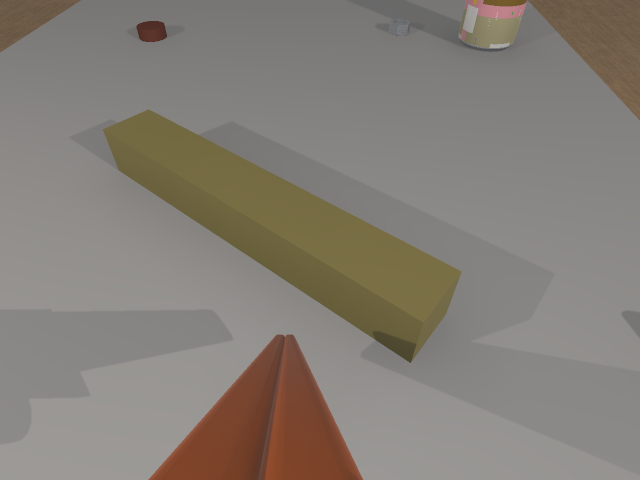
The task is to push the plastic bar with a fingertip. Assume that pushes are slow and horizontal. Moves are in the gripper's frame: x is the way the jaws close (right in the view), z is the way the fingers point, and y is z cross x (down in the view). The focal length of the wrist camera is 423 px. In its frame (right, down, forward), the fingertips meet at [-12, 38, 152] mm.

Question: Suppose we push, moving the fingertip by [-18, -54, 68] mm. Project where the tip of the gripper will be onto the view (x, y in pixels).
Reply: [256, 194]

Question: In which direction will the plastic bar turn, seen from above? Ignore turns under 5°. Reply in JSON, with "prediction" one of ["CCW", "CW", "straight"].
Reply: {"prediction": "CCW"}

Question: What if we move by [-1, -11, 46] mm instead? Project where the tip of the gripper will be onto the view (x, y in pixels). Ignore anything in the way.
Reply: [288, 287]

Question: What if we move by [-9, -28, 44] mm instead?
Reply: [271, 251]
